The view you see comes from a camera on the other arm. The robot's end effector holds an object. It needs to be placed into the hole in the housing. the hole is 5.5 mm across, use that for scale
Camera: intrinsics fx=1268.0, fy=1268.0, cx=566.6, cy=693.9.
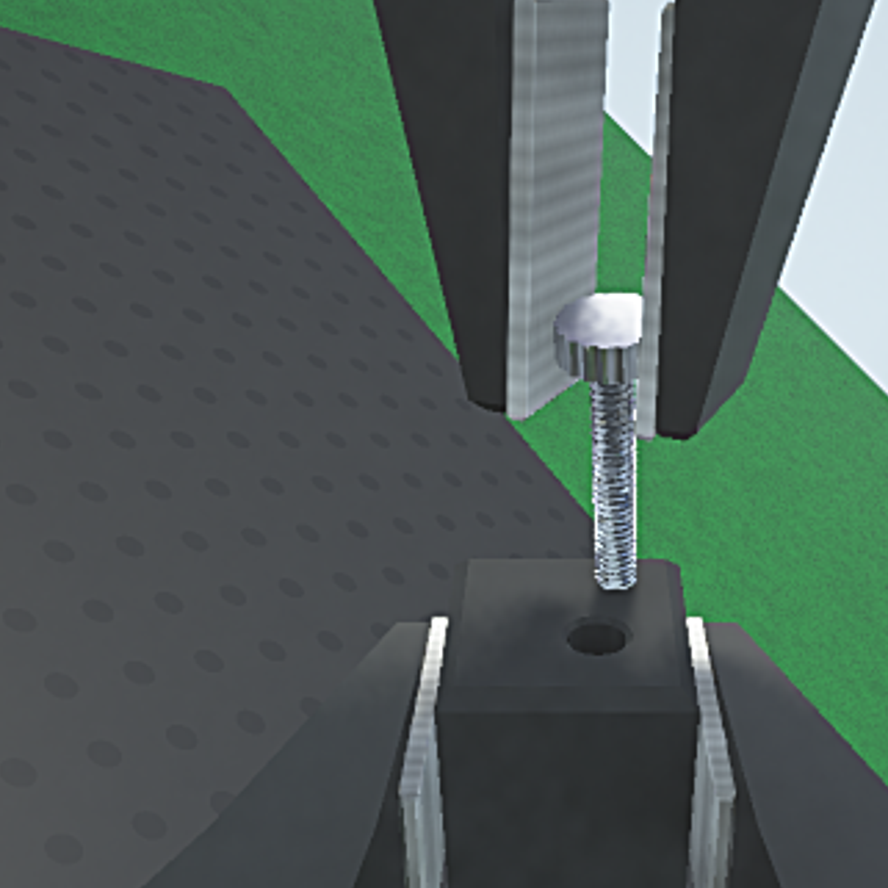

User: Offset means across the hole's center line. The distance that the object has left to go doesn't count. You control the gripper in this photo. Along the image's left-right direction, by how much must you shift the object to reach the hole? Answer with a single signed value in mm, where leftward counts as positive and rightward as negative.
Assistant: +1.7 mm

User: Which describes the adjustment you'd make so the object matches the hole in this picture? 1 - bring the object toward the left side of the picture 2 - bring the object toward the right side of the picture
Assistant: 1

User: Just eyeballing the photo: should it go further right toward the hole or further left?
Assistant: It should go further left.

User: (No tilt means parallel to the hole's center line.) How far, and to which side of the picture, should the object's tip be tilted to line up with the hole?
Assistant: 2° to the left

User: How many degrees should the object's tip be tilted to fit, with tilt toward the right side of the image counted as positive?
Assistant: -2°

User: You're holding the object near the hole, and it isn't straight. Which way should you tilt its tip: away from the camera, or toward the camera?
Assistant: toward

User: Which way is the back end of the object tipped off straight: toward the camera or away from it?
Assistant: The back end is tipped toward the camera.

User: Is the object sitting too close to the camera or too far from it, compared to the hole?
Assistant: Too far

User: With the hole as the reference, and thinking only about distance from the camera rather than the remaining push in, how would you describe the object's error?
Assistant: Further from the camera than the target
